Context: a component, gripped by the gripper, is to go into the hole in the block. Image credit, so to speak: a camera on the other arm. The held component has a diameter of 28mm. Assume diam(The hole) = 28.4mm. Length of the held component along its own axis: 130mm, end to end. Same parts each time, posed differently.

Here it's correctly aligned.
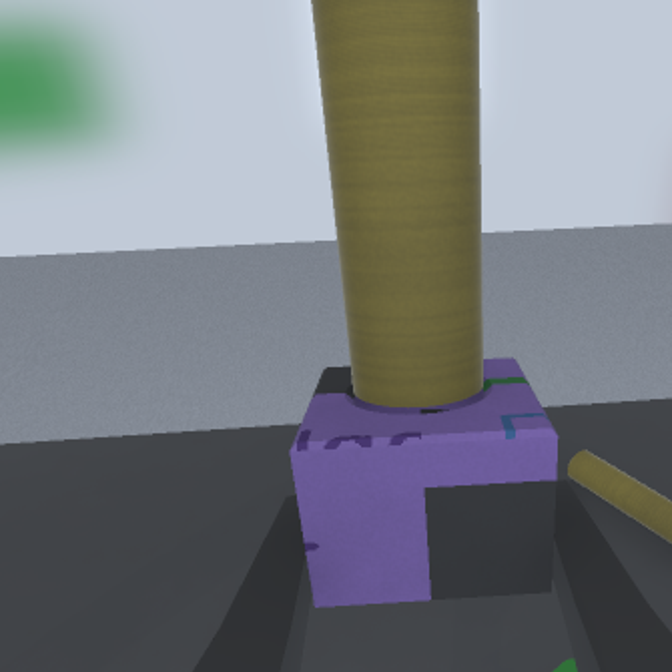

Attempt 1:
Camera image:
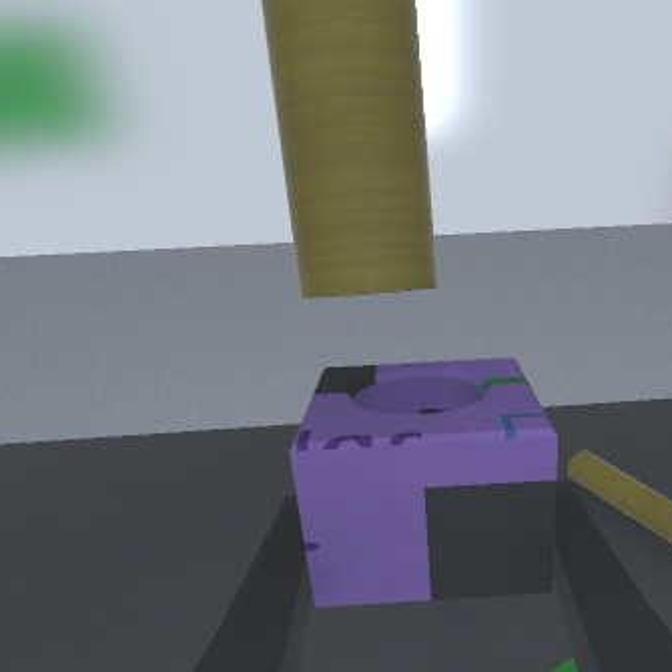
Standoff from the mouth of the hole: 20 mm

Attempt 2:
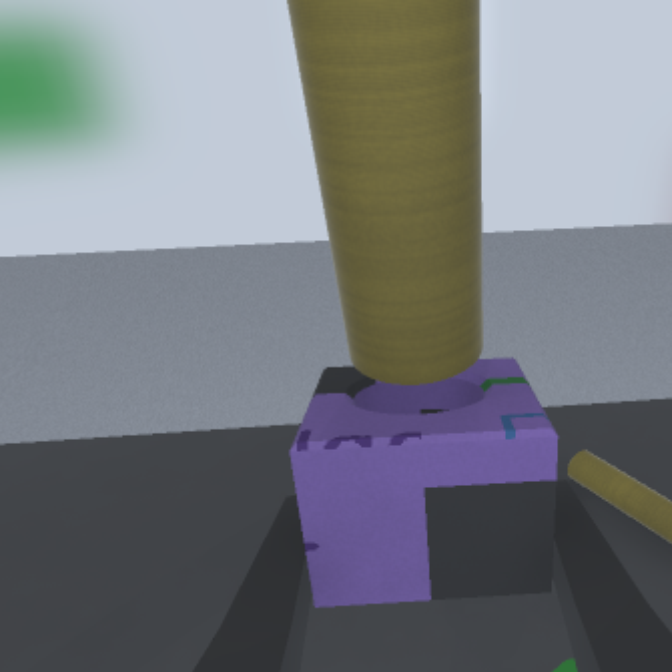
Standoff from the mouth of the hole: 9 mm

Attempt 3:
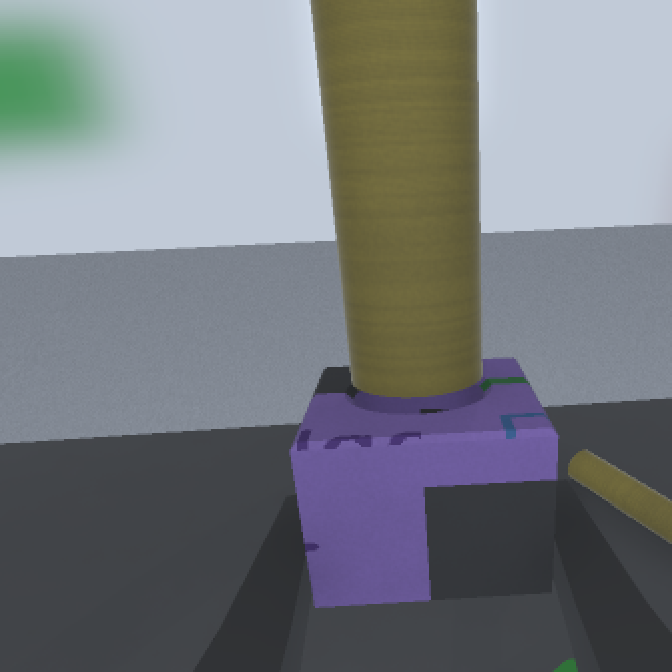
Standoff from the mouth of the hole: 3 mm

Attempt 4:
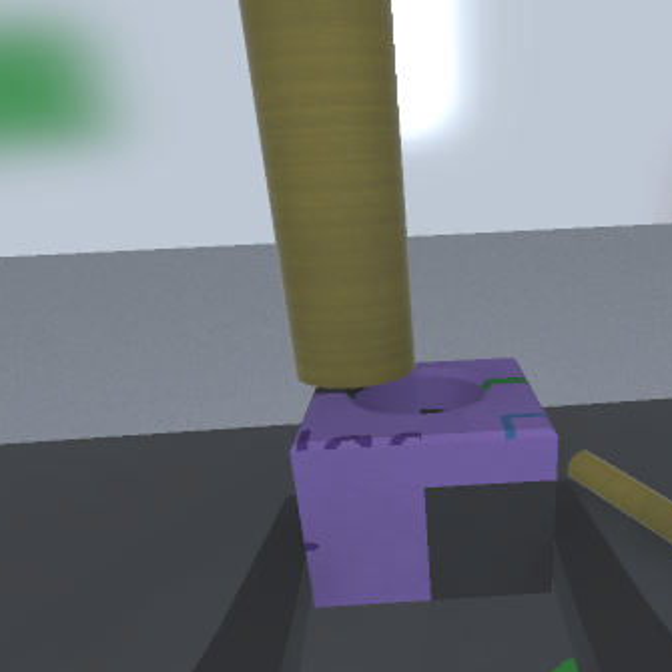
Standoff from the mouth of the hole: 1 mm

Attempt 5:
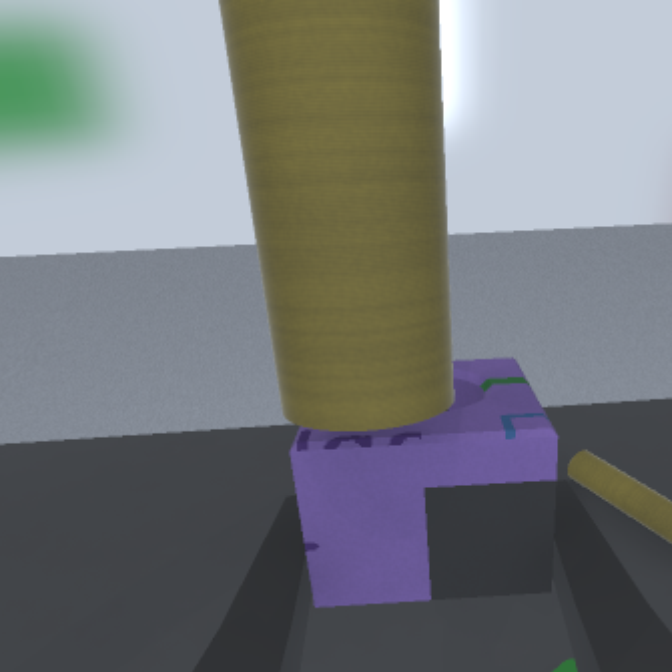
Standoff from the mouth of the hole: 9 mm

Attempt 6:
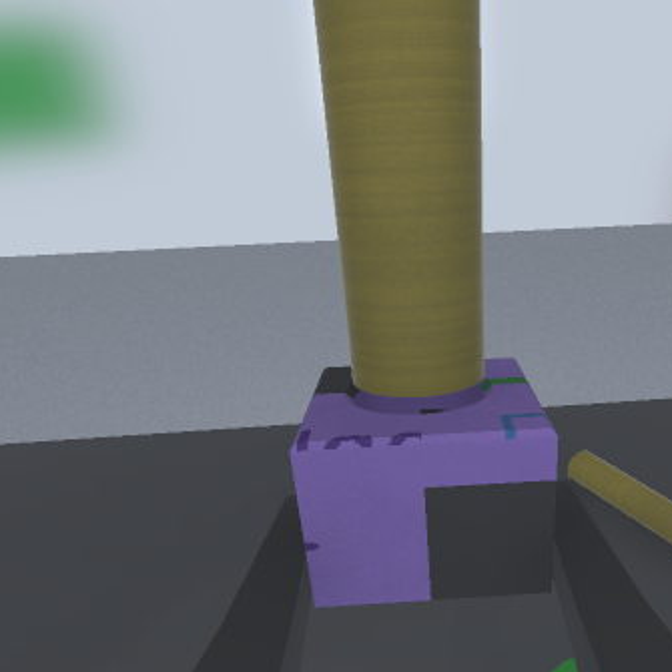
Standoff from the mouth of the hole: 3 mm

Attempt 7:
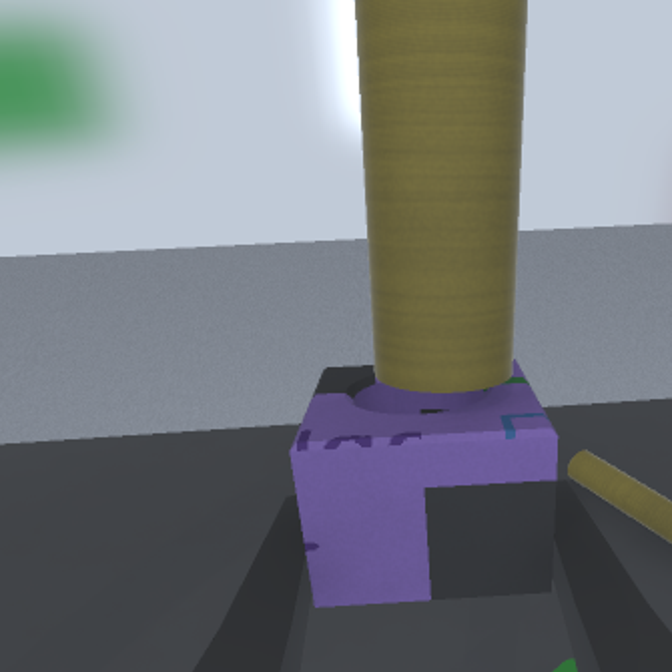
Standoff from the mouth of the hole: 5 mm
